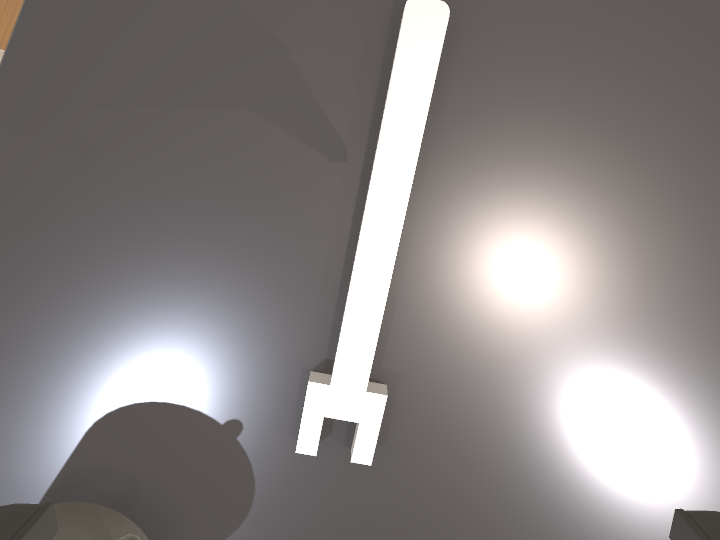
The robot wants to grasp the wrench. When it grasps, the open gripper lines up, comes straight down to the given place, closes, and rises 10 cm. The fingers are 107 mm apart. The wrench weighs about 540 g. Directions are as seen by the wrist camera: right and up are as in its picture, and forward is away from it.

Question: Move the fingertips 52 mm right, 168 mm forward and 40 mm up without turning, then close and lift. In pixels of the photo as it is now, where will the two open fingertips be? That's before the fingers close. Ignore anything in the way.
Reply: (357, 276) and (561, 277)

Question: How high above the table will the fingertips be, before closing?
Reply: 9 mm

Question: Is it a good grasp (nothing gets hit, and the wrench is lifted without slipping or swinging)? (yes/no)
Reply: no
